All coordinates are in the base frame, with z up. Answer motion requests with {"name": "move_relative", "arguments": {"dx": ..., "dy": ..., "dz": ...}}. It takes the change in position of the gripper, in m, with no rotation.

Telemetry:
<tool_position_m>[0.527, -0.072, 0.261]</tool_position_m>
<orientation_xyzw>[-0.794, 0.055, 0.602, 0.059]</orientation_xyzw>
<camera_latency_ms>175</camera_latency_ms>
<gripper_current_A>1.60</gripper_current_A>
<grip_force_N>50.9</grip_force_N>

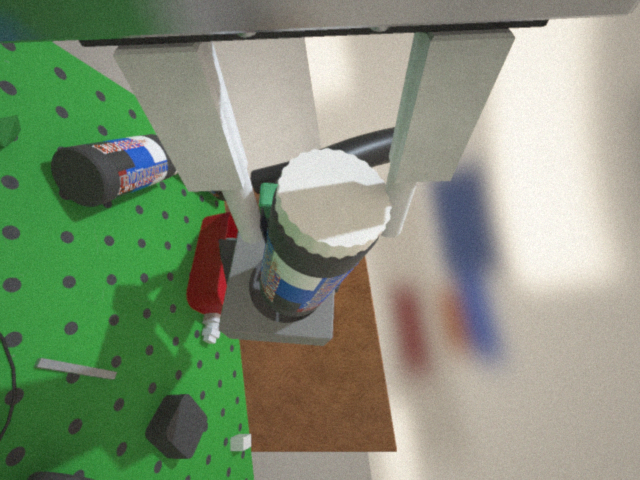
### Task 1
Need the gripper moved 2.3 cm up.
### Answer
{"name": "move_relative", "arguments": {"dx": 0.000, "dy": 0.000, "dz": 0.023}}
